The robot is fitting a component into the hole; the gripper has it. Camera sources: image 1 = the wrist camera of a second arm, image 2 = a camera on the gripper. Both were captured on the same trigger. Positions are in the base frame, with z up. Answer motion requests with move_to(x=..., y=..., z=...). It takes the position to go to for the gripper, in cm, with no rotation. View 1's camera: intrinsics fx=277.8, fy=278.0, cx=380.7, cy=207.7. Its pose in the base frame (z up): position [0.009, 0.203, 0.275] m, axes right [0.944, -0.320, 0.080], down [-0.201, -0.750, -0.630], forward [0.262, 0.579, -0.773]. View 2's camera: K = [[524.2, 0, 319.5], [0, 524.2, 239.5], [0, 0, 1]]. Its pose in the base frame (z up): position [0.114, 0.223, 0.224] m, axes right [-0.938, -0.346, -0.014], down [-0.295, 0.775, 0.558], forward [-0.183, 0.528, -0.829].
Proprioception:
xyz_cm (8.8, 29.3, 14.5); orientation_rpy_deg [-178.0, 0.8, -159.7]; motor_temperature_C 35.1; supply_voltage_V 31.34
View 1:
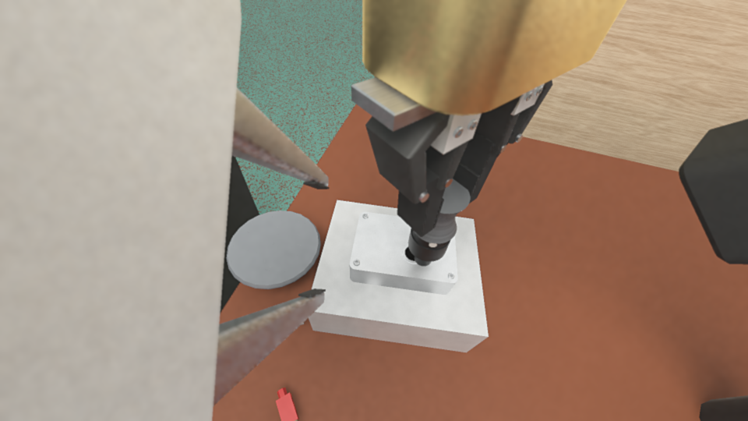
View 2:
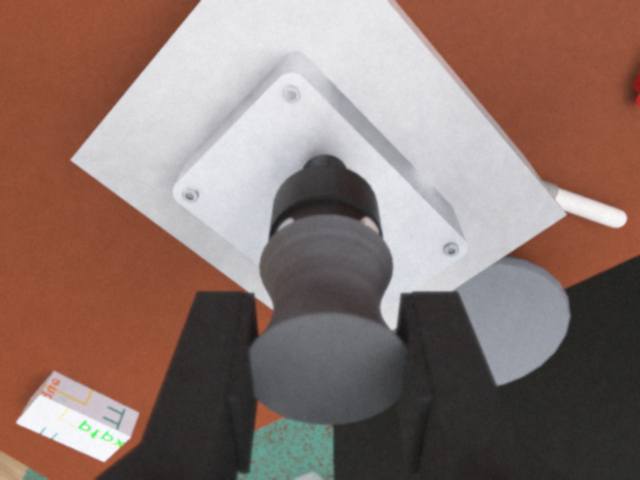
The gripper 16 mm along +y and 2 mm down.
move_to(x=8.8, y=30.9, z=14.3)
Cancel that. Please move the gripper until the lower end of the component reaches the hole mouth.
move_to(x=8.4, y=30.1, z=14.2)
